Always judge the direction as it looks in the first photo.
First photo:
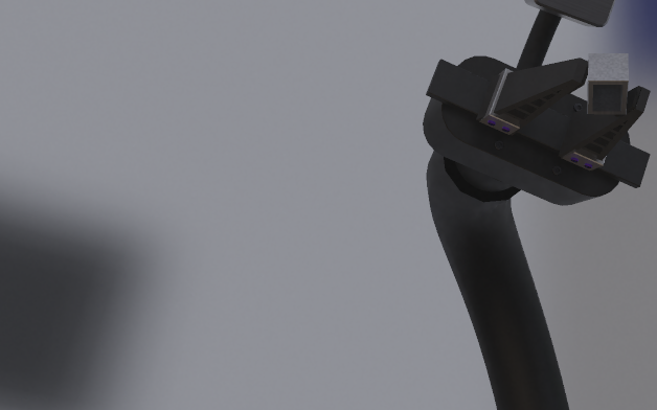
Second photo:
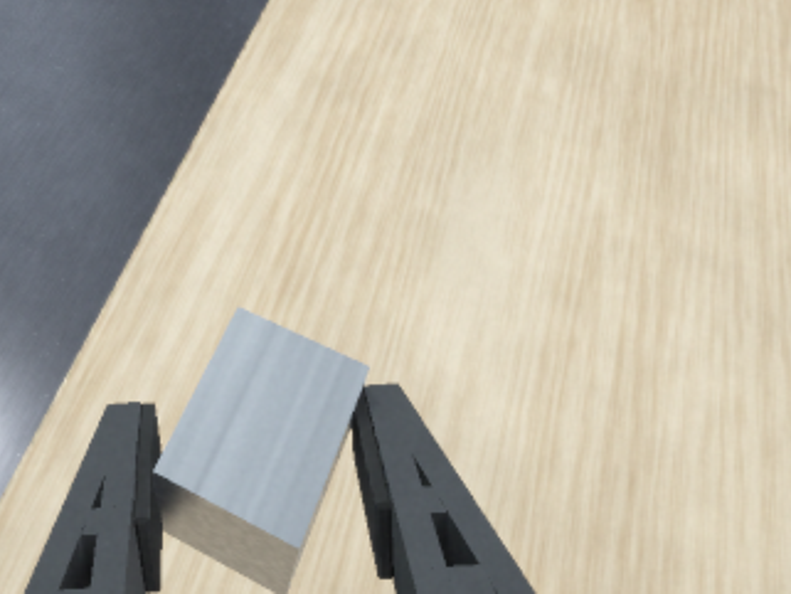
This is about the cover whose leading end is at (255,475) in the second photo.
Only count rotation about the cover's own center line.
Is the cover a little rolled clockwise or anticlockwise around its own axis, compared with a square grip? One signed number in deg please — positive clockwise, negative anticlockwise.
-29
